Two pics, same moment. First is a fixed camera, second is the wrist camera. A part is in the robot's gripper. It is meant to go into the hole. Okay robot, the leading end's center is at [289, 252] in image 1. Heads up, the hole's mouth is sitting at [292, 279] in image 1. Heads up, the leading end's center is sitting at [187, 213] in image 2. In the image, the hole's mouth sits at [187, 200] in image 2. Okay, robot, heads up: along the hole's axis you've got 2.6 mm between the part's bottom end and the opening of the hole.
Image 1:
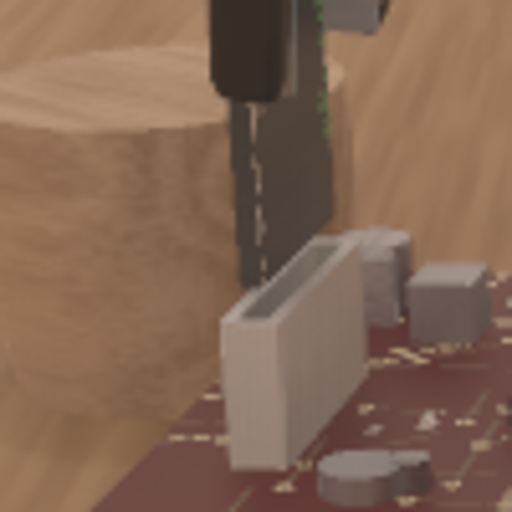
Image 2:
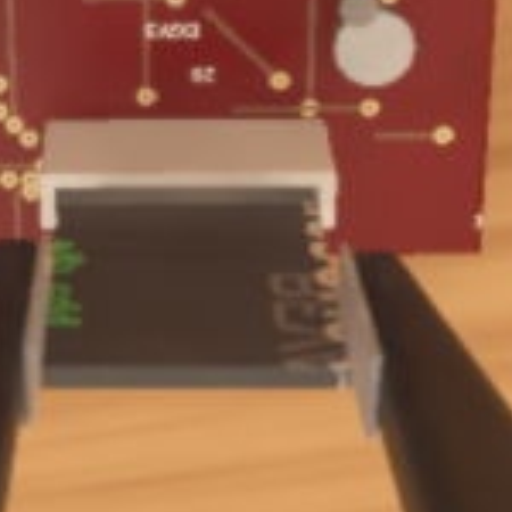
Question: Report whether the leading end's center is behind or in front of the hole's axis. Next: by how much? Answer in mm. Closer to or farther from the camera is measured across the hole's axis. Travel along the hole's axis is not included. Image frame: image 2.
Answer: Behind, 0.1 mm
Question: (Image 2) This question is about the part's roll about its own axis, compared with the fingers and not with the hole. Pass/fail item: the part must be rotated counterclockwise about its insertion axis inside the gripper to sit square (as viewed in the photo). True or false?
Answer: False
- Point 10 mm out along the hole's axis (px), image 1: [285, 177]
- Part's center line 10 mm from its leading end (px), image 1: [282, 149]
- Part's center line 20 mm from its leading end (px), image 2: [191, 309]
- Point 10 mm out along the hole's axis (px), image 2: [189, 245]
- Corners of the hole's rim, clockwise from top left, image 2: [54, 187], [321, 185], [320, 214], [55, 216]
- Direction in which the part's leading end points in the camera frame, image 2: [0.06, -0.39, 0.92]
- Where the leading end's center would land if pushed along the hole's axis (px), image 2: [186, 201]
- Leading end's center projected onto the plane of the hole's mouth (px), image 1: [291, 279]
